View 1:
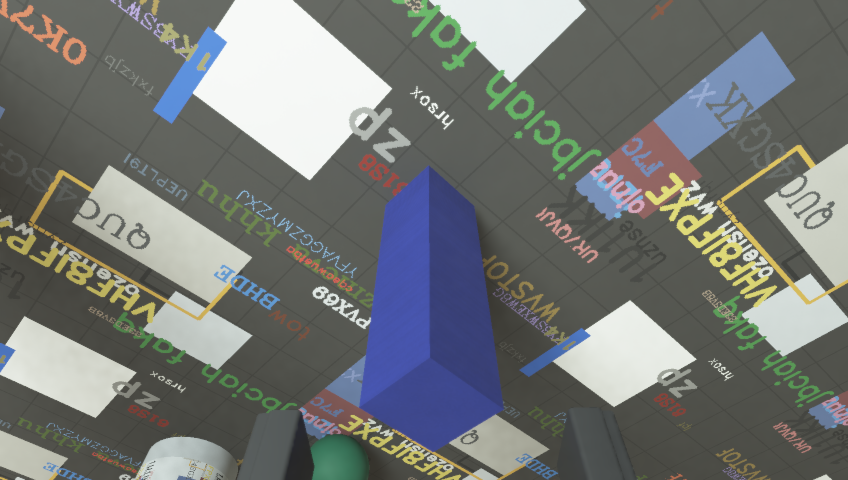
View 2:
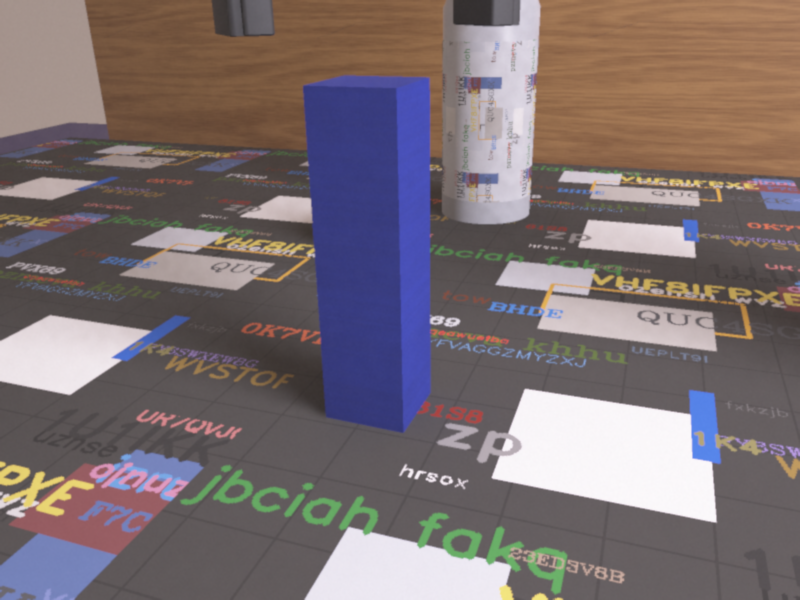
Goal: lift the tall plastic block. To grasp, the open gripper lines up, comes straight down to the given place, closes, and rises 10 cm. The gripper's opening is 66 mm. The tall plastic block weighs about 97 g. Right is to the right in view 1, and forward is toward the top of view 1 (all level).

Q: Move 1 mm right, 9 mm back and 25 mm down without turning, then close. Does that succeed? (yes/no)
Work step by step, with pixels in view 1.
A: Open fingertips: (329, 387) and (541, 385)
Their height above the table: 109 mm
Way in: clear.
The fingers overlap it by 10 mm from their tips.
Width at the pads: 42 mm
Once gripped, the pads press on it head-on.
Weight: about 97 g
Center of mass: (430, 282), 1 mm horizontally from the middle of where it's gripped
The pads can hold that.
Answer: yes
